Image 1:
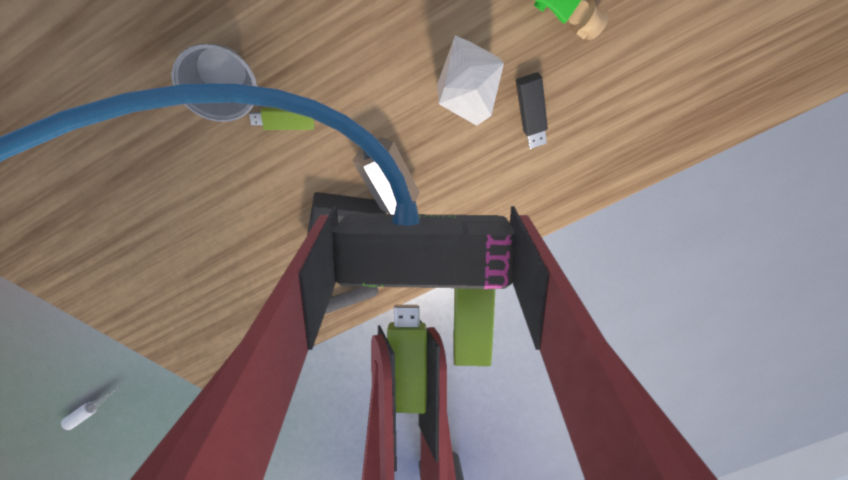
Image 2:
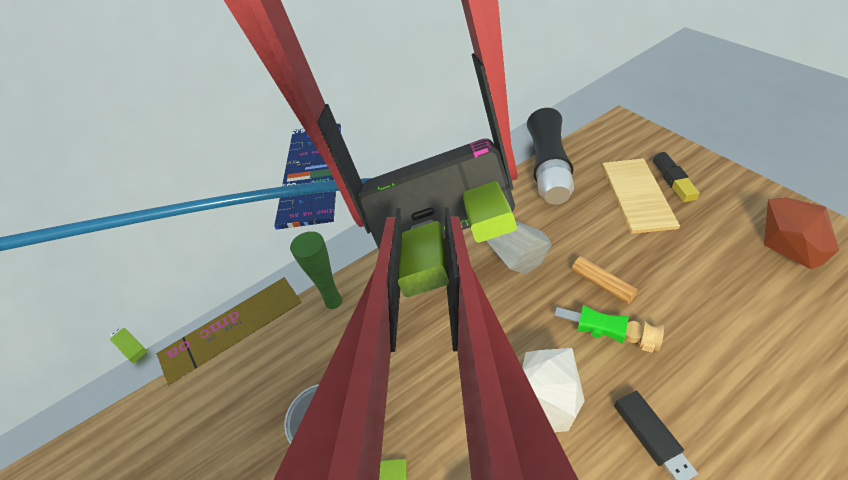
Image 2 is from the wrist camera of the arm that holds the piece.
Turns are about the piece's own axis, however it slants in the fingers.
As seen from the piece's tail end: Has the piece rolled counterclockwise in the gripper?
Yes
